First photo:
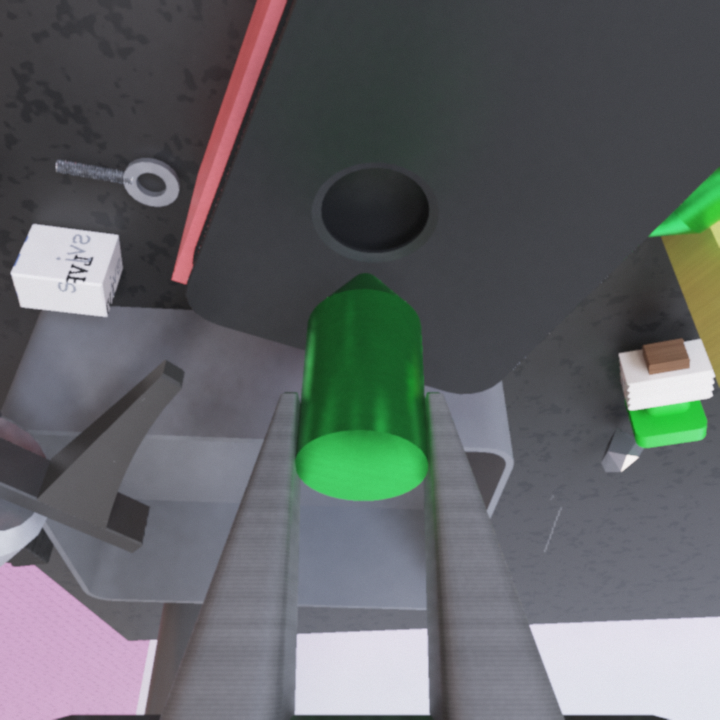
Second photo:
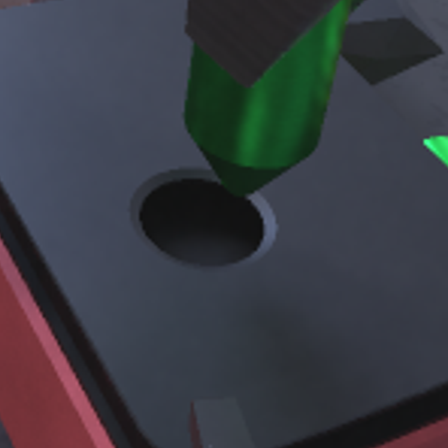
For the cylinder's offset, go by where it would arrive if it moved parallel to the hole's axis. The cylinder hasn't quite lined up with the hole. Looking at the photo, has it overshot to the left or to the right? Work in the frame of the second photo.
It has overshot to the right.
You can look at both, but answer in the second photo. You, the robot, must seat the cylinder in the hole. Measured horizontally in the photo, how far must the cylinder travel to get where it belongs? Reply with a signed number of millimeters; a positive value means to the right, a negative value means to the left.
-5.1 mm
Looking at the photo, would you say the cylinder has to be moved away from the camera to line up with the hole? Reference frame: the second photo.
Yes
